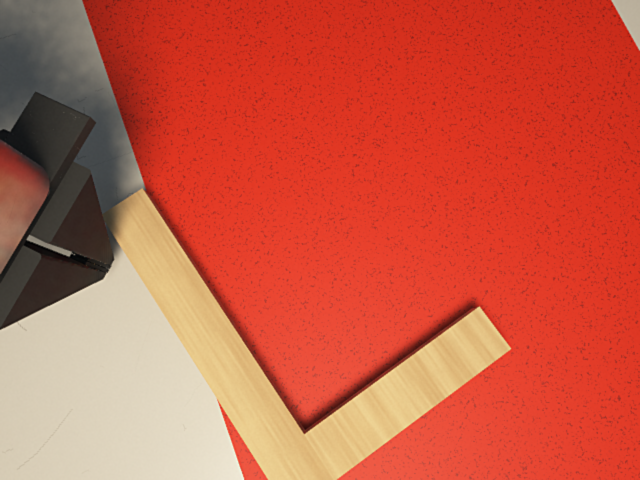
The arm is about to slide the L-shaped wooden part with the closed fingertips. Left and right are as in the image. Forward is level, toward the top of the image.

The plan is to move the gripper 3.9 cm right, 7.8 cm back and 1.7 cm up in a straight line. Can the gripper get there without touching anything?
Yes.
